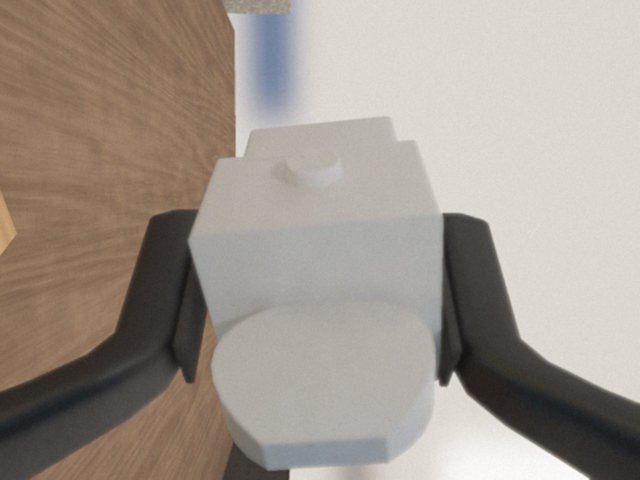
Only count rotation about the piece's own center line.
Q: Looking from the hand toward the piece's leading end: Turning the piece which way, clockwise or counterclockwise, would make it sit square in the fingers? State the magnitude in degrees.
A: clockwise, 7°

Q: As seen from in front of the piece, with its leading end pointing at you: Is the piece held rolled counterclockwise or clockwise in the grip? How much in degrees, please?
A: clockwise, 7°

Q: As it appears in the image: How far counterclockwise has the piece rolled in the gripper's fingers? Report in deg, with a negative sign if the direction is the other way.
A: 7

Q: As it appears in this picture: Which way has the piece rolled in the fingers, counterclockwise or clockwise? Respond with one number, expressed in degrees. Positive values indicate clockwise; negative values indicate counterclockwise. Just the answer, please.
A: -7
